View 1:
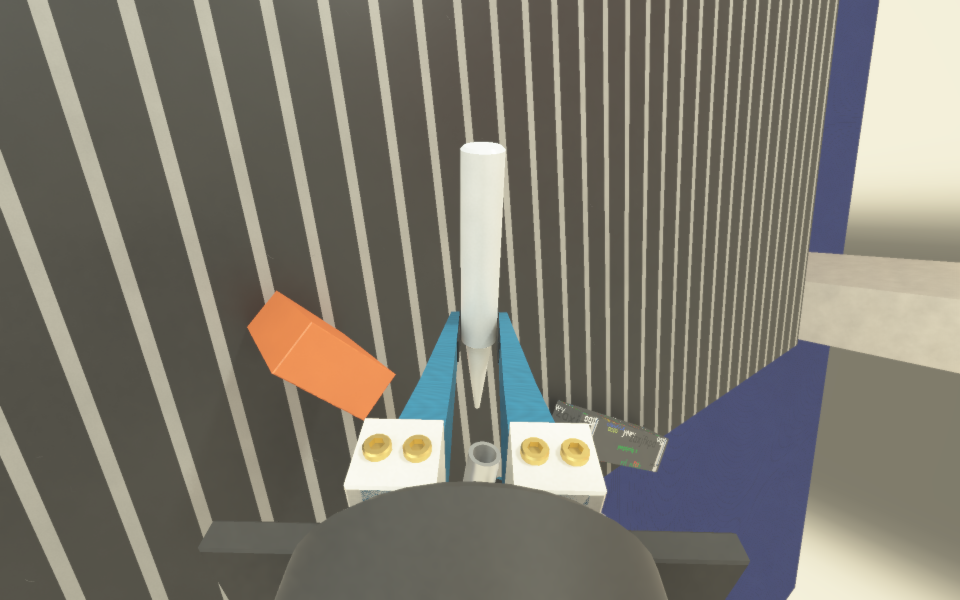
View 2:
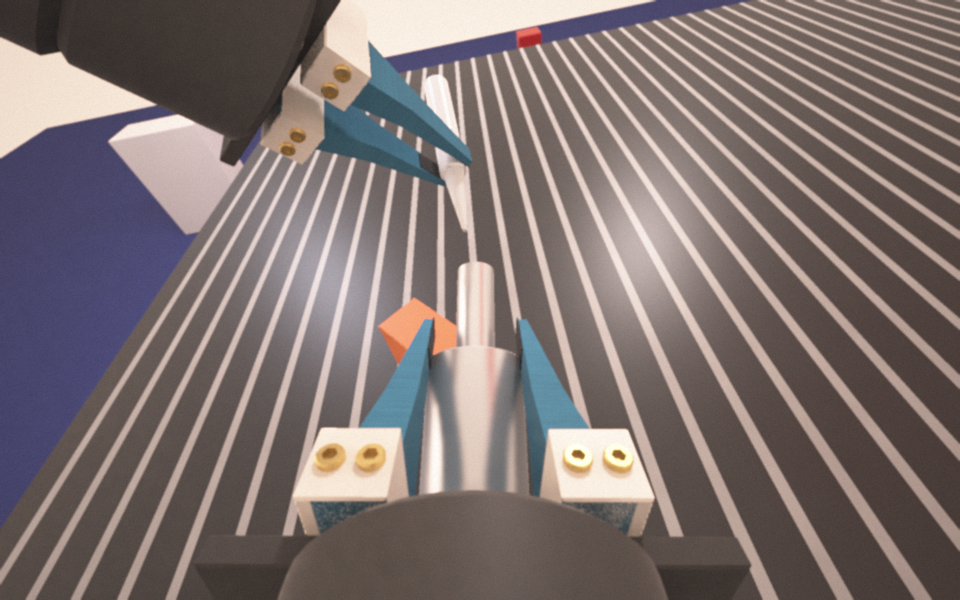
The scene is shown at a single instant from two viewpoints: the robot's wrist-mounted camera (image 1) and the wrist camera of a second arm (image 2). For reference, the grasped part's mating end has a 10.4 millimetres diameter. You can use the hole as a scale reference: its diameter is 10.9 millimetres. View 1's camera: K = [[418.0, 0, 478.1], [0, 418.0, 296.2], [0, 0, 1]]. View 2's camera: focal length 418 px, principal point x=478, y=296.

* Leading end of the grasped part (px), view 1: x=477, y=406
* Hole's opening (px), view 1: x=484, y=453
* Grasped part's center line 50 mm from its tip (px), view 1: x=479, y=307
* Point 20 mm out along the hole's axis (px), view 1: x=491, y=418
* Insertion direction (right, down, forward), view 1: [-0.15, 0.90, 0.41]
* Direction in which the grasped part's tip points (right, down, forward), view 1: [-0.02, 0.86, 0.52]
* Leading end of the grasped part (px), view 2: x=465, y=230
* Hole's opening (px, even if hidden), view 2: x=475, y=271
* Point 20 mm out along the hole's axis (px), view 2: x=476, y=233
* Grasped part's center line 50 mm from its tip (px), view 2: x=449, y=153
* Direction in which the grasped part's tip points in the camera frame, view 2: [0.17, 0.86, -0.47]
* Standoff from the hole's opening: 25 mm
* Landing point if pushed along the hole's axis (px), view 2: x=464, y=278
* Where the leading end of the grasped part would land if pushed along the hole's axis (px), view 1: x=468, y=451

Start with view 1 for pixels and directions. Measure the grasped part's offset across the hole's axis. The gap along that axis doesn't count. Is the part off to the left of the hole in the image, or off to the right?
It's off to the left.

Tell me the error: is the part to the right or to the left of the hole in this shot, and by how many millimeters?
To the left, 7 millimeters

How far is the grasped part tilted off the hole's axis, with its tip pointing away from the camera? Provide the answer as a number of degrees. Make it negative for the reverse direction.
+8

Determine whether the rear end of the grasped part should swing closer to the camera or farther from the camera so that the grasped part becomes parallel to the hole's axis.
Farther

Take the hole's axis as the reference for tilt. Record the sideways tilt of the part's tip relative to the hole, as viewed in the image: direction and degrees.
Right, 6°

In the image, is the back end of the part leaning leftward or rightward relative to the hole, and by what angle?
Leftward, 6°

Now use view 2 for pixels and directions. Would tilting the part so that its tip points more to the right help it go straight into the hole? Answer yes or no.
no

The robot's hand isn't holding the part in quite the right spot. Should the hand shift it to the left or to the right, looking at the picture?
It should shift it to the right.
